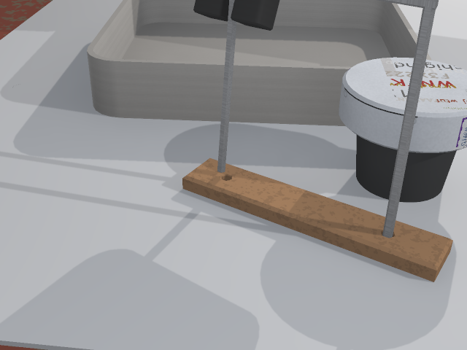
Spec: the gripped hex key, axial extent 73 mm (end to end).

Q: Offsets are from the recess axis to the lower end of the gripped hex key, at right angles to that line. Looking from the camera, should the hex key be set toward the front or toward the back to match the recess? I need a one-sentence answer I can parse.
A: It should be set toward the front.

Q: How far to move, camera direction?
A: 1.7 mm toward the camera.

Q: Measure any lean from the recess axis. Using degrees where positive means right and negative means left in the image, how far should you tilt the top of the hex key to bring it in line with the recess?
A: -3°

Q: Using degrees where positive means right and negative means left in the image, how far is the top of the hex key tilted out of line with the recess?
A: 3°

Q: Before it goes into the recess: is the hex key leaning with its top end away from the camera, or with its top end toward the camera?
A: toward

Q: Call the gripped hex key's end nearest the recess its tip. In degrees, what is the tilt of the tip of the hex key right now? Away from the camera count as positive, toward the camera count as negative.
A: +2°

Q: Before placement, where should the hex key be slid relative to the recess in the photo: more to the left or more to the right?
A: It should be slid more to the right.

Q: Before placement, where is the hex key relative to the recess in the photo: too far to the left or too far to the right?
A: It's too far to the left.
